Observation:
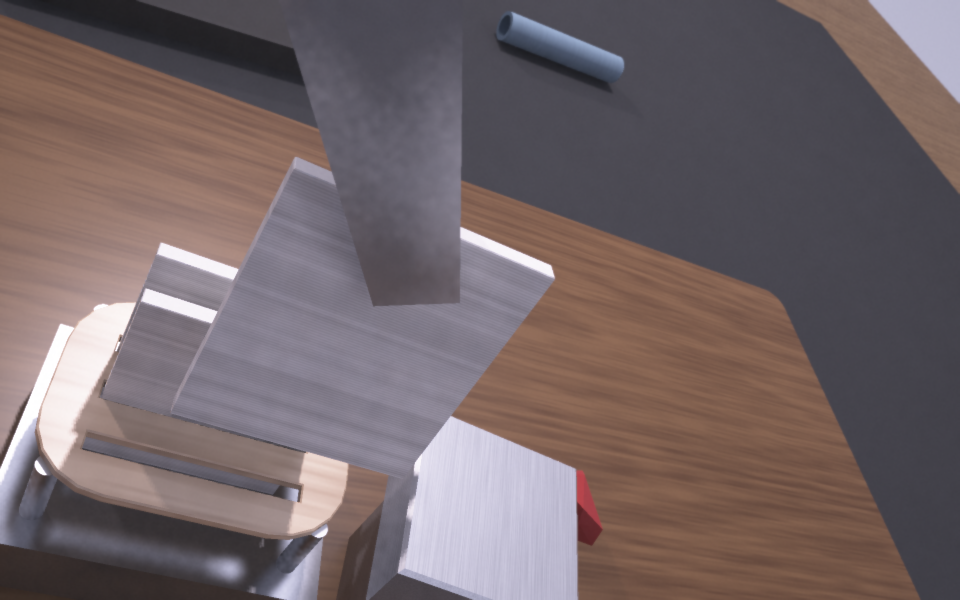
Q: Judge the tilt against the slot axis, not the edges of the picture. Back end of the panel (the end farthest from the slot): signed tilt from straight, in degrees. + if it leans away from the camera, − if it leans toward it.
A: 9°
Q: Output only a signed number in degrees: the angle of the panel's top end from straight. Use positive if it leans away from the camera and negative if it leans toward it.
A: 9
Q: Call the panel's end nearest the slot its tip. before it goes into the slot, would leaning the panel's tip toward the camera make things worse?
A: yes
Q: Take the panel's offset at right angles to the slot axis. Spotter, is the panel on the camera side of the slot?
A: Yes
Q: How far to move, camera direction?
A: 5.1 mm away from the camera.
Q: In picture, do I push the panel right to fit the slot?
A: No
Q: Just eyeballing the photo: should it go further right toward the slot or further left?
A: It should go further left.
